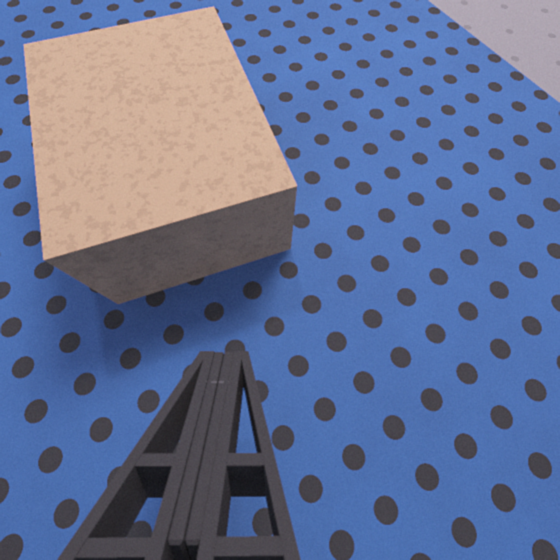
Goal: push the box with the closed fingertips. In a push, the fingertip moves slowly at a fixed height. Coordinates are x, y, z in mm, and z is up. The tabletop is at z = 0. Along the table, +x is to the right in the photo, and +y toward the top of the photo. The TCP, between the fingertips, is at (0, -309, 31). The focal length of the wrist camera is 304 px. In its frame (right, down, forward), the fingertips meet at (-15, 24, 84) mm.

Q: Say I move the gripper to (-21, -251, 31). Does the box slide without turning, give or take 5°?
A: Yes.
